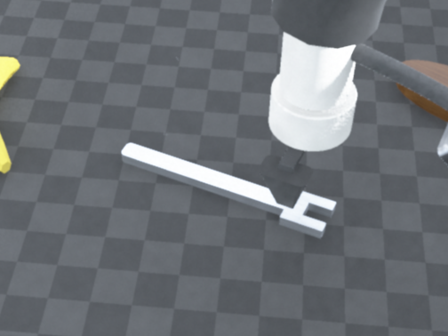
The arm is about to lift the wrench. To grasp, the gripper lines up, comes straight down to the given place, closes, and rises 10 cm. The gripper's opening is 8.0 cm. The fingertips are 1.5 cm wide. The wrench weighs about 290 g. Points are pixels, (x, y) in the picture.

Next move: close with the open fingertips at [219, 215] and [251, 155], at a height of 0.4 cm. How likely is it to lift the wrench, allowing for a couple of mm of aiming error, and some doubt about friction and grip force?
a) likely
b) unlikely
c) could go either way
a
